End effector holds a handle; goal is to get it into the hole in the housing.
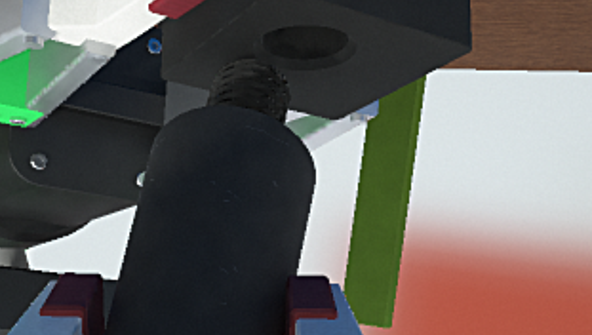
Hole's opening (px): (304, 49)
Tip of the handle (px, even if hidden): (251, 88)
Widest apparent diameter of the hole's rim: 87 px
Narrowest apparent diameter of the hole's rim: 38 px
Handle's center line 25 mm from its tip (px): (231, 174)
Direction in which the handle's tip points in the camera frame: [0.15, -0.75, 0.64]
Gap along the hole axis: 5.7 mm
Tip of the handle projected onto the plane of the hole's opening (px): (251, 62)
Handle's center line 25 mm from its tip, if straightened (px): (250, 209)
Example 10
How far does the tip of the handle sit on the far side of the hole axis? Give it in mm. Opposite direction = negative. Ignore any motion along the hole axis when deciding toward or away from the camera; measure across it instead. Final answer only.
5.9
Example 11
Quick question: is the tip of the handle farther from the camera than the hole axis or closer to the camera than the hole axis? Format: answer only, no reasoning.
Farther
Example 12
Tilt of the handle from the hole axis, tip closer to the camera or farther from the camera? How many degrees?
29° farther
